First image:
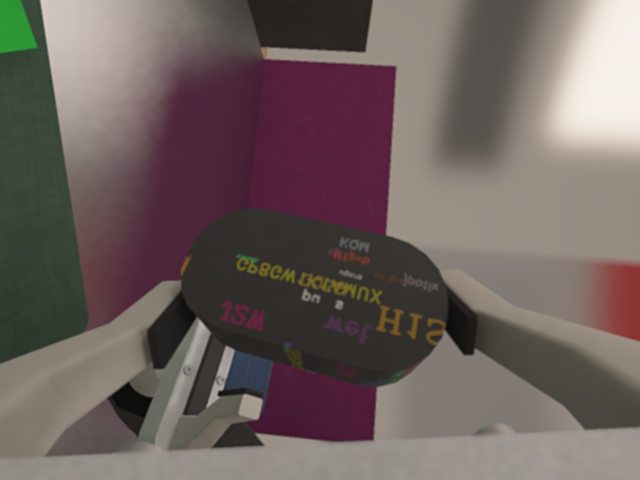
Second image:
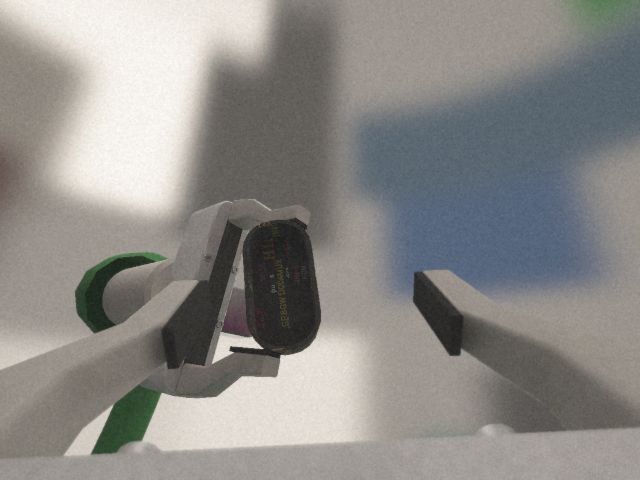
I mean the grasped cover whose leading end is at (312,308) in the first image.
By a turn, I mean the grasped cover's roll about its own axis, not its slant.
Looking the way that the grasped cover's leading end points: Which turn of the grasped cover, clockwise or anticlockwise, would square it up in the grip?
anticlockwise

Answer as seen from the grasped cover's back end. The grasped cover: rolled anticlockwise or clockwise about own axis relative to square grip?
clockwise

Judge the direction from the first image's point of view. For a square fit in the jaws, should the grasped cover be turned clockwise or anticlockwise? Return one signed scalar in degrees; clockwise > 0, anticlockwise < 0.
-18

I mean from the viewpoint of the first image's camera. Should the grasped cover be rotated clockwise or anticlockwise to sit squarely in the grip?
anticlockwise
